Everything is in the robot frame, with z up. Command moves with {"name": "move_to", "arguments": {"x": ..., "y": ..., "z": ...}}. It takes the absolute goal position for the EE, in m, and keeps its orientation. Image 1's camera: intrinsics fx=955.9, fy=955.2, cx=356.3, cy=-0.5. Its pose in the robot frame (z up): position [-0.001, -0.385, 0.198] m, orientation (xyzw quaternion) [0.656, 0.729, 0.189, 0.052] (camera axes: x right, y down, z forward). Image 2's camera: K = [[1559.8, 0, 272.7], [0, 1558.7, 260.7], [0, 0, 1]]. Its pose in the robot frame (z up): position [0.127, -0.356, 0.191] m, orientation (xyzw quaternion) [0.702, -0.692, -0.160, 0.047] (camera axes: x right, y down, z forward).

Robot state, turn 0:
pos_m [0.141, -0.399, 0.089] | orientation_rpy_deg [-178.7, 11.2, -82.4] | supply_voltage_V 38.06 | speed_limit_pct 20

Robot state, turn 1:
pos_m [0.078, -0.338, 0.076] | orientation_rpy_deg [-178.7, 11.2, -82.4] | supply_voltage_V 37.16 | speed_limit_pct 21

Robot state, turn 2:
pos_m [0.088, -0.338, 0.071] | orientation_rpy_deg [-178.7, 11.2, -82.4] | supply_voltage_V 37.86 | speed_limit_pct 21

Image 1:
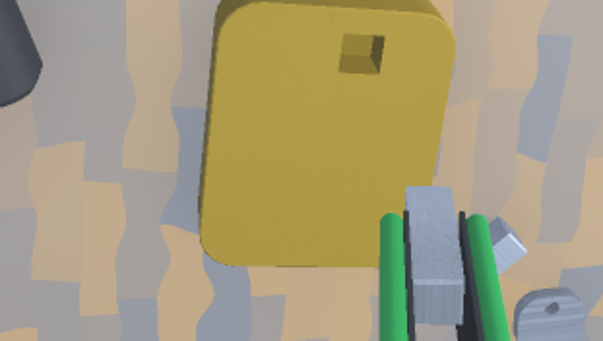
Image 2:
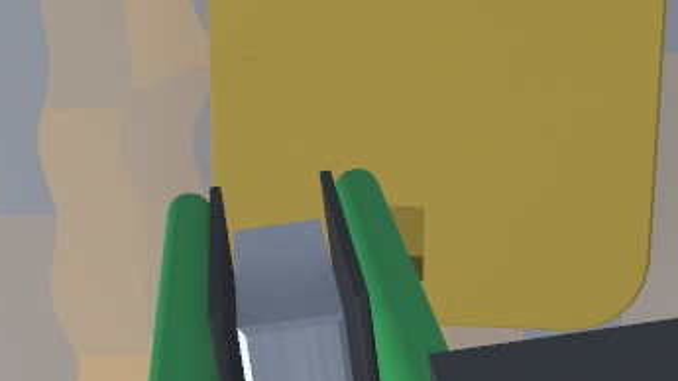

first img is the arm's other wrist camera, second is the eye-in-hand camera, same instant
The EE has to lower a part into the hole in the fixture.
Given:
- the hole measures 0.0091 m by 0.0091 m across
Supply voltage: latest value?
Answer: 37.86 V

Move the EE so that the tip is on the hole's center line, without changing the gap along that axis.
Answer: {"name": "move_to", "arguments": {"x": 0.078, "y": -0.344, "z": 0.071}}

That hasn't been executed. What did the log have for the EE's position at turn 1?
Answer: [0.078, -0.338, 0.076]

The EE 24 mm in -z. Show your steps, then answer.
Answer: Now at [0.088, -0.338, 0.071]
Move by [0.000, 0.000, -0.024]
x: 0.088 + 0.000 = 0.088
y: -0.338 + 0.000 = -0.338
z: 0.071 - 0.024 = 0.047
Final answer: {"name": "move_to", "arguments": {"x": 0.088, "y": -0.338, "z": 0.047}}
